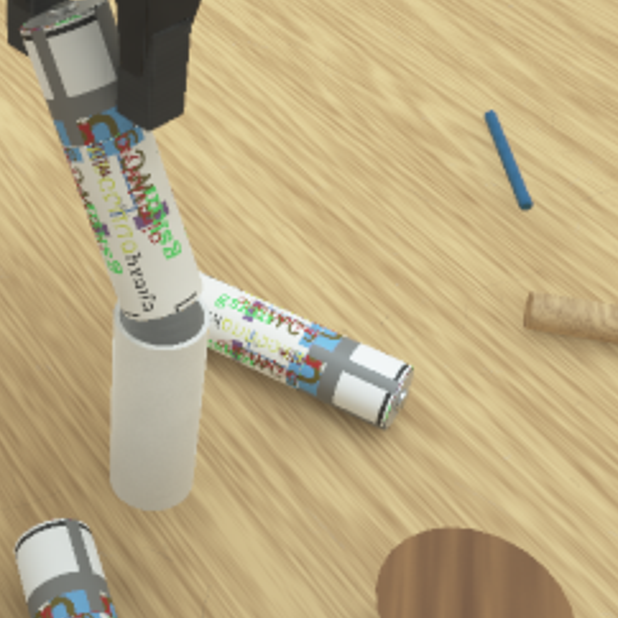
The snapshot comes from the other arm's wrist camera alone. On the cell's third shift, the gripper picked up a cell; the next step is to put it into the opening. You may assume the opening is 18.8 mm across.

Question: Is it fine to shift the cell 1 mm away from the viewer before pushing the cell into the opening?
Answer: No. Swing the cell's back end 21° to the right and 18° toward the viewer, pivoting on its tip. Then make that move, and guide it straight in.
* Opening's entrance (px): x=161, y=315
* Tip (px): x=163, y=299
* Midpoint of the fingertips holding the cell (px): x=92, y=77
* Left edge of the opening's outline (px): x=119, y=312
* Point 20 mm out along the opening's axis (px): x=166, y=246
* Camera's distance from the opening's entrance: 25.5 cm
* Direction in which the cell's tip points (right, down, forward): [0.33, 0.87, 0.36]
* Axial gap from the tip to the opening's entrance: 6 mm
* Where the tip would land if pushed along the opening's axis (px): x=161, y=319
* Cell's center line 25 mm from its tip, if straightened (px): x=168, y=209
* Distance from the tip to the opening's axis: 1 mm
